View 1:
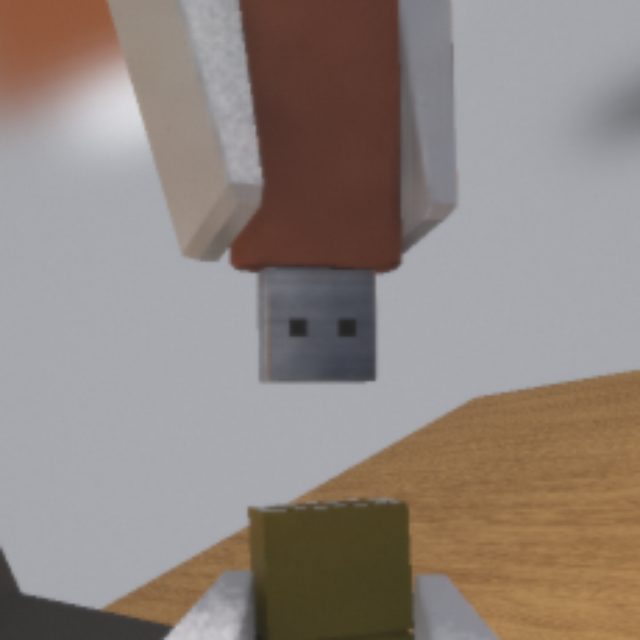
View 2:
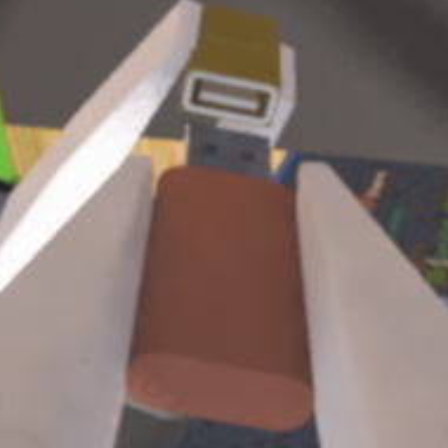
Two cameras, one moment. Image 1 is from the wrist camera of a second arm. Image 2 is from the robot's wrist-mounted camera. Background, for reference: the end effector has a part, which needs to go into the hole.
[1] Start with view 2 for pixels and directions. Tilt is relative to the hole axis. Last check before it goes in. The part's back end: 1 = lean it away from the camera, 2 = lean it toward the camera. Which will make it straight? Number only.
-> 2

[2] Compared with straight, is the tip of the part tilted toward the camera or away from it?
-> The tip is tilted 4° toward the camera.

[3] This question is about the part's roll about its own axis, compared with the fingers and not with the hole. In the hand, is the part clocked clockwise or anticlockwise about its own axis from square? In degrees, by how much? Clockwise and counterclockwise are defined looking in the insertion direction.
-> 10 degrees clockwise

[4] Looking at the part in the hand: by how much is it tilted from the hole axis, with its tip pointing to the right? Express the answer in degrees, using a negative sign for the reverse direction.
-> 0

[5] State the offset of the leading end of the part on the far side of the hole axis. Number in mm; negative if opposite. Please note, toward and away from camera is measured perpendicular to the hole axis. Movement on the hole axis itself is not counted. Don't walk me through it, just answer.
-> 0
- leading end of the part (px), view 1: (317, 382)
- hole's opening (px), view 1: (326, 504)
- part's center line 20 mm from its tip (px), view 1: (315, 193)
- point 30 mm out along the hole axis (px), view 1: (313, 224)
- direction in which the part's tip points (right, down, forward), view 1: [0.01, 1.00, 0.03]
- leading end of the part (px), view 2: (226, 140)
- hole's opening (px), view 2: (229, 98)
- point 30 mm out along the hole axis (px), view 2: (227, 214)
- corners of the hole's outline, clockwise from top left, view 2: (194, 76), (272, 92), (264, 119), (188, 104)
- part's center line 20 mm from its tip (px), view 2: (223, 239)
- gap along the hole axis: 13 mm
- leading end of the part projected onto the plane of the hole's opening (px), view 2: (227, 97)
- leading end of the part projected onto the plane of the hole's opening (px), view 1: (323, 504)
